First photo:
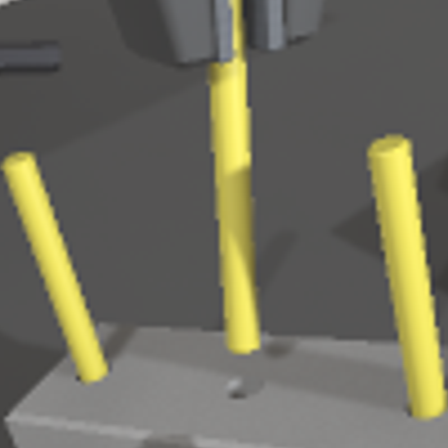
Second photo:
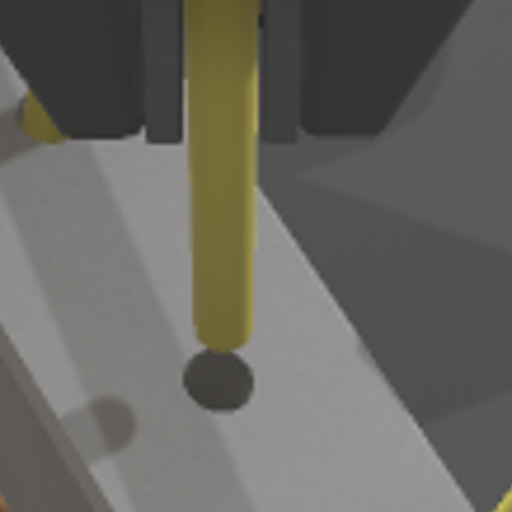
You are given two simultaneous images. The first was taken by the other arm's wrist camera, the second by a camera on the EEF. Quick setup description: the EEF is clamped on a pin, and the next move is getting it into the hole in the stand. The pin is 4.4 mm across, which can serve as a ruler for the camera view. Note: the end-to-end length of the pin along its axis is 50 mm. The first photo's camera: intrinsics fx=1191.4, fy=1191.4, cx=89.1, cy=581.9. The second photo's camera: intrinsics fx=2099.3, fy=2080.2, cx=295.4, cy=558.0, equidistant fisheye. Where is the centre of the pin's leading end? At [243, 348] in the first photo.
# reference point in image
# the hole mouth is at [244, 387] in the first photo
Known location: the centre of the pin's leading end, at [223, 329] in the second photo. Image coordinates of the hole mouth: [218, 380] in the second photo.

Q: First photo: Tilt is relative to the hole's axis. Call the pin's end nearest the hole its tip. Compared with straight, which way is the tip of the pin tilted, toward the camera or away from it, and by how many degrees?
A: Toward the camera, 6°
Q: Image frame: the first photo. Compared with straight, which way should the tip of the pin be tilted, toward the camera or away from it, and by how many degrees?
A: Away from the camera, 6°
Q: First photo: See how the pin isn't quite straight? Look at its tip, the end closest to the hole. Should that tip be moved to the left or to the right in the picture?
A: Right
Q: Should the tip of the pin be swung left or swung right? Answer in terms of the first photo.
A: It should be swung right.
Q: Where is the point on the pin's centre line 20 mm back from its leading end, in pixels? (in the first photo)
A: [234, 203]
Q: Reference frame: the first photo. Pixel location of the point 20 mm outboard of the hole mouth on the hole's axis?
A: [210, 260]
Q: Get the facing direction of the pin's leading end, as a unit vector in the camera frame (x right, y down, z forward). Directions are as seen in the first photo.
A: [0.13, 0.82, 0.56]
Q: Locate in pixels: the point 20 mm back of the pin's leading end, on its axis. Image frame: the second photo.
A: [222, 185]
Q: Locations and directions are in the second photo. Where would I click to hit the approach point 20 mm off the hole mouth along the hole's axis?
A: [276, 246]
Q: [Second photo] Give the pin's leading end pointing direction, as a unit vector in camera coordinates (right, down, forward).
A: [-0.03, 0.38, 0.92]
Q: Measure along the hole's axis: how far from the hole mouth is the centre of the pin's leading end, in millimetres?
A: 6.4 mm
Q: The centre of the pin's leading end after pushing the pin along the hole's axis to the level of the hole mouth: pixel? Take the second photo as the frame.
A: [206, 369]
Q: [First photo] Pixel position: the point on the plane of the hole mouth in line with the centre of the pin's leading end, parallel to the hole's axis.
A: [253, 386]
